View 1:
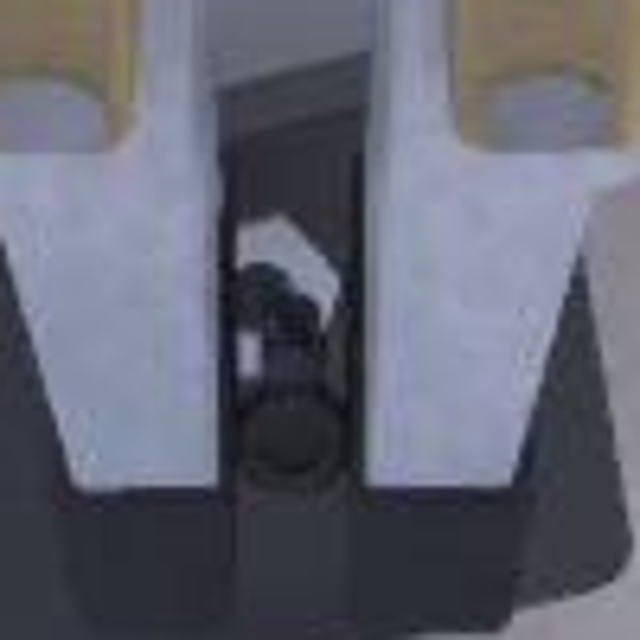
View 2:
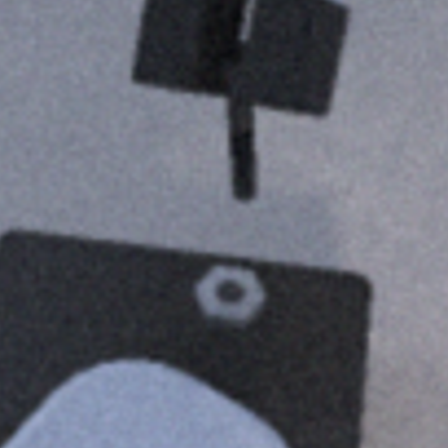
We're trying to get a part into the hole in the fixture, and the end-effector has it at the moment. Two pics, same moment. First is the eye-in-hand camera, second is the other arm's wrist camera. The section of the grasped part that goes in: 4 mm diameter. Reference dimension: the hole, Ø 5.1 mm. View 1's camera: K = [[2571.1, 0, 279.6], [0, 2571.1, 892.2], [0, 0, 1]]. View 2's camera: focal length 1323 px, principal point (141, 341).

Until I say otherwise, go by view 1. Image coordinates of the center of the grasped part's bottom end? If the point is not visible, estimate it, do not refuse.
(292, 320)
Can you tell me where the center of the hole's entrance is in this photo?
(260, 299)
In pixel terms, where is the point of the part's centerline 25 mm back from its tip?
(292, 433)
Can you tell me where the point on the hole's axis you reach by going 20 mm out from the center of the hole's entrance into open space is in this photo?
(291, 372)
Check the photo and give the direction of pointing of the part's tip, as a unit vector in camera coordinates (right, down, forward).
[0.00, -0.44, 0.90]
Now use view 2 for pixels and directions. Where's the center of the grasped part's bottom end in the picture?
(244, 193)
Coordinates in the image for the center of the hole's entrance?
(230, 292)
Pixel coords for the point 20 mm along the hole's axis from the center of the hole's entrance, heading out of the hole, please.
(237, 209)
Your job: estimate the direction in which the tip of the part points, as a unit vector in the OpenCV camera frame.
[0.10, 0.62, 0.78]
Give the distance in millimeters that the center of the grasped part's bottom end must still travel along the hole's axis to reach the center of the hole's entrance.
20.2 mm
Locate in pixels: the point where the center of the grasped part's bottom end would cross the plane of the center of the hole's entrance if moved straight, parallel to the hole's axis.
(237, 277)
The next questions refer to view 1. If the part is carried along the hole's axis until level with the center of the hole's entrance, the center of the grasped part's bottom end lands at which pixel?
(259, 251)
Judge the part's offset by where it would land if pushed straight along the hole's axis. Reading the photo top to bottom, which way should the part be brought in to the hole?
Toward the bottom
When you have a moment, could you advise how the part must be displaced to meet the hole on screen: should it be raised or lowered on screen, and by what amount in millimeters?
Lowered, 3.3 mm
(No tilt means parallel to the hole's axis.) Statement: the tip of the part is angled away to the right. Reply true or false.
true
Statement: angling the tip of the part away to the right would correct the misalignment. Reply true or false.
false
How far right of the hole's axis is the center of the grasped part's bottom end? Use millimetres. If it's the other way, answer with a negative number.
0.0
